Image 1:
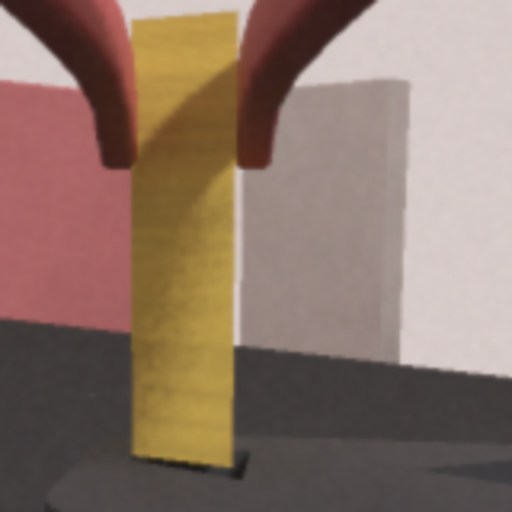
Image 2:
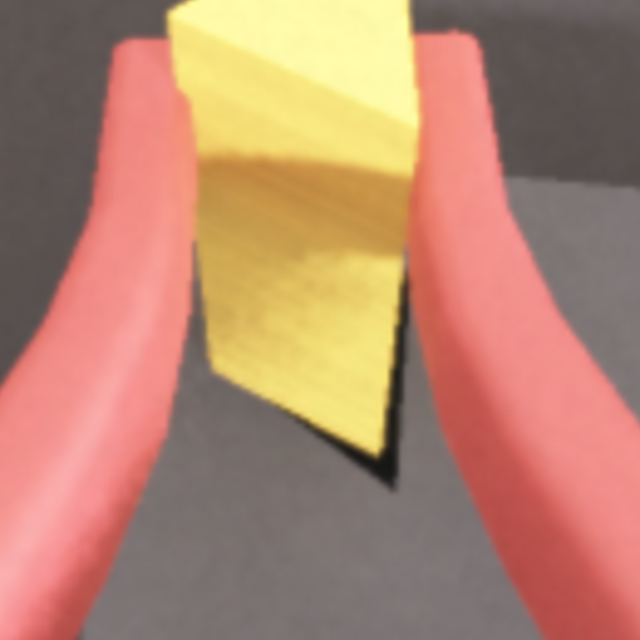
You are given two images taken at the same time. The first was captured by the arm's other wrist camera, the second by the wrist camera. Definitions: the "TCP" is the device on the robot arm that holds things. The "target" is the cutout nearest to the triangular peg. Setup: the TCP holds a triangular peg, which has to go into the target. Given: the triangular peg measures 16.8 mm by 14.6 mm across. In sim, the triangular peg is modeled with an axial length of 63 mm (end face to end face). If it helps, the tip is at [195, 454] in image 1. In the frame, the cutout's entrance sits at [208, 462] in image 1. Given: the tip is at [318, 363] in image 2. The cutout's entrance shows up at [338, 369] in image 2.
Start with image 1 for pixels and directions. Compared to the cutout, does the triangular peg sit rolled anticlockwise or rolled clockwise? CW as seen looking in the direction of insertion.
Anticlockwise
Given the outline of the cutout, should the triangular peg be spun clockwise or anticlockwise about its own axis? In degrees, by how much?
Clockwise, 9°
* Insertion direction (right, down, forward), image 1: [-0.01, 0.99, 0.17]
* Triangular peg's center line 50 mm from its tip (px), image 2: [324, 107]
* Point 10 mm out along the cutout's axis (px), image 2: [341, 329]
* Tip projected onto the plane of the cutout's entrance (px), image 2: [318, 368]
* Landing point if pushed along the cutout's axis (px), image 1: [195, 462]
